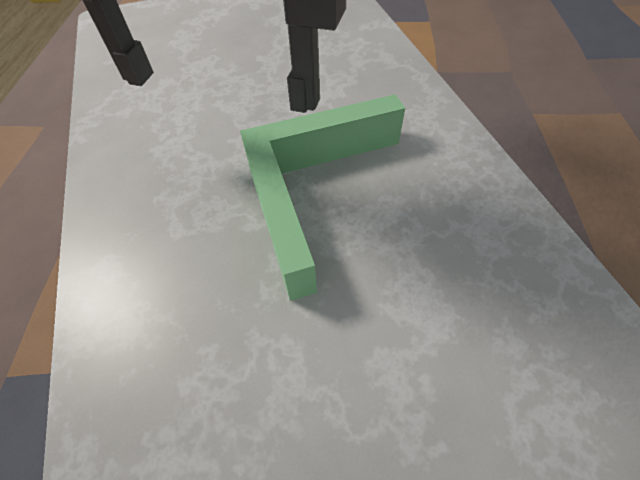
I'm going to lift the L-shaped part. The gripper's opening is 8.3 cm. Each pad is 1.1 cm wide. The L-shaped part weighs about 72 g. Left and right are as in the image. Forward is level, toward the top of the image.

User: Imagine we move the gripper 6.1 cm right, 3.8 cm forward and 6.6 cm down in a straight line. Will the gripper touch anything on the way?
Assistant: Yes.
